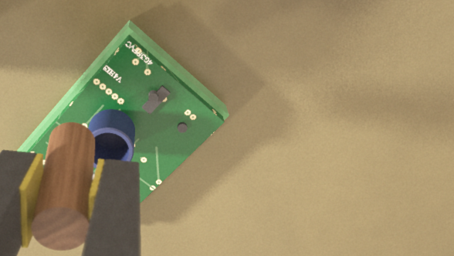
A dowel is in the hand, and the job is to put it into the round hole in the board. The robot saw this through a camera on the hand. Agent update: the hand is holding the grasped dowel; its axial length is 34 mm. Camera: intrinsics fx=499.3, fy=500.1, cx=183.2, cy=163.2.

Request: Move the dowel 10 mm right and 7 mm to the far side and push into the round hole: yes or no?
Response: No. Tilt the dowel's tail end 5 deg left and 3 deg to the near side, pivoting on its tip. Then make that move, and slide it straight in.
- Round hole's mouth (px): [108, 150]
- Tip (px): [72, 141]
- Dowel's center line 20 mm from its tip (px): [66, 187]
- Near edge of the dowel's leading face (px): [76, 122]
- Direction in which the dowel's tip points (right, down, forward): [-0.12, -0.55, 0.82]
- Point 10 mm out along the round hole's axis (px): [106, 168]
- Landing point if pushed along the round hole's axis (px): [78, 121]
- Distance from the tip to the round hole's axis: 12 mm
